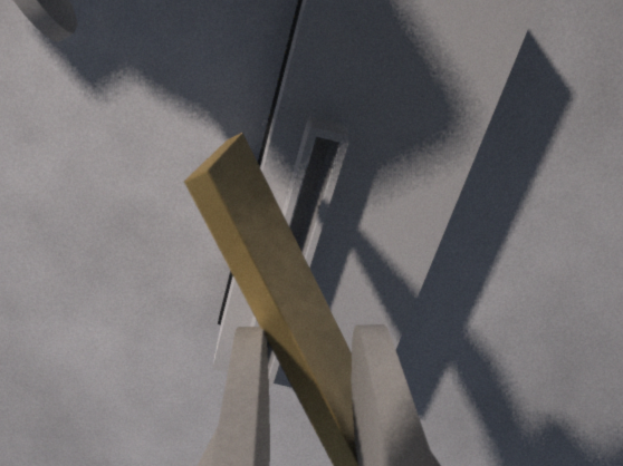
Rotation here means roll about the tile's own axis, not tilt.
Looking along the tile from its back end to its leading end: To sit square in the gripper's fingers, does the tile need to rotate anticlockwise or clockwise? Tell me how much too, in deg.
Clockwise, 24°
